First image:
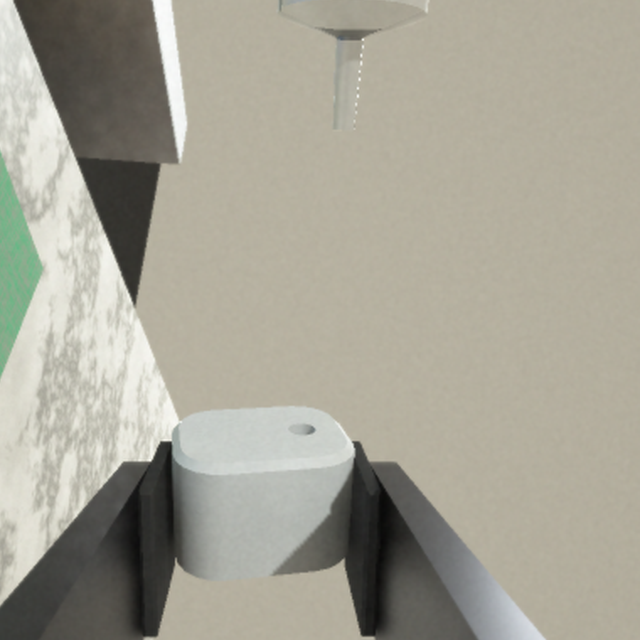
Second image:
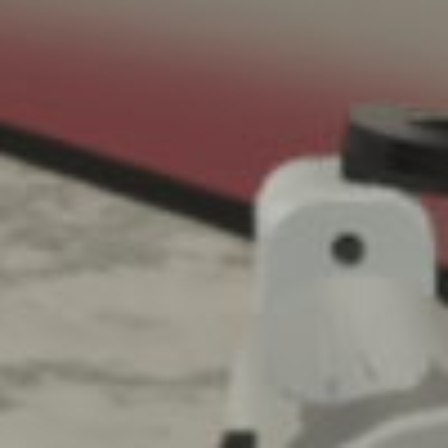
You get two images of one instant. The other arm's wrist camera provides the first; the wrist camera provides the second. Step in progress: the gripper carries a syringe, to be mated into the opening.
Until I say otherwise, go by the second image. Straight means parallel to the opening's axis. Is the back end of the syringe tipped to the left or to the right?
right
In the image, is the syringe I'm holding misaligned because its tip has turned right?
No
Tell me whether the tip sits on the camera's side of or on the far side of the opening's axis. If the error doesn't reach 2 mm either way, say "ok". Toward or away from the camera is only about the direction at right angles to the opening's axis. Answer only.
Camera's side
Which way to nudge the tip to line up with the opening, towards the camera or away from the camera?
Away
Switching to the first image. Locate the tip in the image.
[343, 130]
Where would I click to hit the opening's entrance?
[302, 429]
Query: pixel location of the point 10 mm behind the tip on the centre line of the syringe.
[348, 59]
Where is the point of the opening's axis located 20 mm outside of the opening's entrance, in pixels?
[306, 309]
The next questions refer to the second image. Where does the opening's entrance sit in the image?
[348, 250]
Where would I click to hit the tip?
[336, 334]
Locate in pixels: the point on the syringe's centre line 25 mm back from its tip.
[368, 436]
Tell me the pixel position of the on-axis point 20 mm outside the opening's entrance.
[361, 301]
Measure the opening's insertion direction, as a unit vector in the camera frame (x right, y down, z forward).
[-0.16, -0.22, 0.96]
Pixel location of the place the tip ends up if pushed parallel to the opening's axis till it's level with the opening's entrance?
[311, 205]
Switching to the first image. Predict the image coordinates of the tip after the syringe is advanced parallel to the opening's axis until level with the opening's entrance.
[329, 416]
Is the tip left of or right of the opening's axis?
Right
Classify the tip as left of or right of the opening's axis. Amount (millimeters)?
Right, 4.5 mm
